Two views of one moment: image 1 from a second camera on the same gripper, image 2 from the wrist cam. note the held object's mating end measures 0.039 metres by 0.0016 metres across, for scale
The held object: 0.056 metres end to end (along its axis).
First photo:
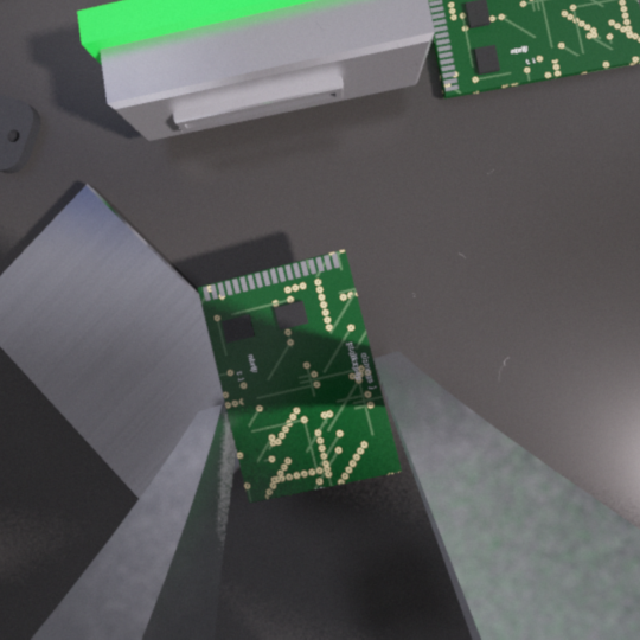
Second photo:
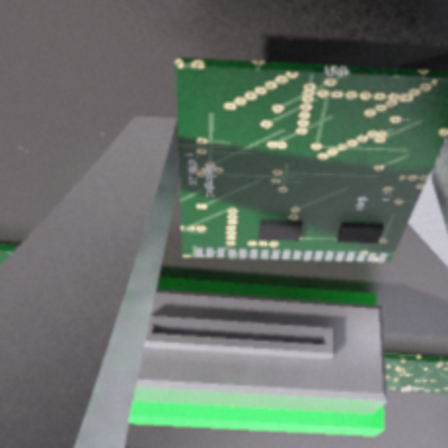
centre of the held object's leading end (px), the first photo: x=270, y=268
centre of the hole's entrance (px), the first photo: x=259, y=111
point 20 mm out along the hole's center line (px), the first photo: x=272, y=186
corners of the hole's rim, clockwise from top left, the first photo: x=184, y=124, x=335, y=92, x=335, y=97, x=187, y=128
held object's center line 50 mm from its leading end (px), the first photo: x=318, y=462
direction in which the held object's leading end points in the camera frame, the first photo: [-0.24, -0.97, 0.04]
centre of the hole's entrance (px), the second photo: x=240, y=334
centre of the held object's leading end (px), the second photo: x=288, y=255
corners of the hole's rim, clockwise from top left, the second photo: x=153, y=323, x=326, y=335, x=326, y=345, x=151, y=333
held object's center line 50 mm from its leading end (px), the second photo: x=320, y=96
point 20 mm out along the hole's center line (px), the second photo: x=251, y=305
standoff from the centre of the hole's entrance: 0.0401 m
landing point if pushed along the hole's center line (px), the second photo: x=260, y=322
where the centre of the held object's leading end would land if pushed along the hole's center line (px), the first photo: x=245, y=119
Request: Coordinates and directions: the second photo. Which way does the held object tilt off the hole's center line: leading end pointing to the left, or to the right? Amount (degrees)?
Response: right, 5°
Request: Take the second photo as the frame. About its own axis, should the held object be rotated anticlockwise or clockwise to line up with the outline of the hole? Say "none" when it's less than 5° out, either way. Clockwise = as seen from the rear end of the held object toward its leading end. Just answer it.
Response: none
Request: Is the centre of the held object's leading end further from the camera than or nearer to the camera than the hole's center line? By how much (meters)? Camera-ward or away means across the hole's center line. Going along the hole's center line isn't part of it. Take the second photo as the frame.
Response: further, 0.0041 m
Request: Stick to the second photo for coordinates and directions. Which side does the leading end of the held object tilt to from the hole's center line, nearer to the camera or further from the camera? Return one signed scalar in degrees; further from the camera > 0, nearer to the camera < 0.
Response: -2
